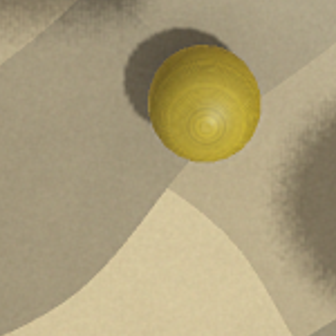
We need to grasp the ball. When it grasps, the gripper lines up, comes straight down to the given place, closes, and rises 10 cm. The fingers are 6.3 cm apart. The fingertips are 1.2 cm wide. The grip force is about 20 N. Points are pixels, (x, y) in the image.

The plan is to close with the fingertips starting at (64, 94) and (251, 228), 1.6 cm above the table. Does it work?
No.
